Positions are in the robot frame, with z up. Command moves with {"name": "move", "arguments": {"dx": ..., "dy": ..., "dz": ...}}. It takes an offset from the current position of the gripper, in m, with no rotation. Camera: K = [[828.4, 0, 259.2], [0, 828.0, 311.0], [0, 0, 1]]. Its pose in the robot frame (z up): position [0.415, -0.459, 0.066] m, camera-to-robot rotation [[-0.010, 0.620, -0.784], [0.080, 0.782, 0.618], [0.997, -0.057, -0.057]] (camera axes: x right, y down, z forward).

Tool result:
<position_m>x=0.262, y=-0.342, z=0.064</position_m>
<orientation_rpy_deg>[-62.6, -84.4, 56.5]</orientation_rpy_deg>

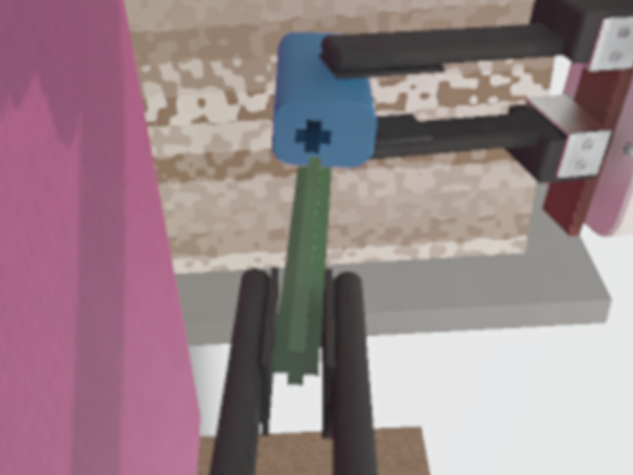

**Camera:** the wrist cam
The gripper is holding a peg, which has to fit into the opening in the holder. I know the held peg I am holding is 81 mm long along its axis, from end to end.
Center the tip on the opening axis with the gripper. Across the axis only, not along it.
{"name": "move", "arguments": {"dx": 0.000, "dy": 0.001, "dz": 0.000}}
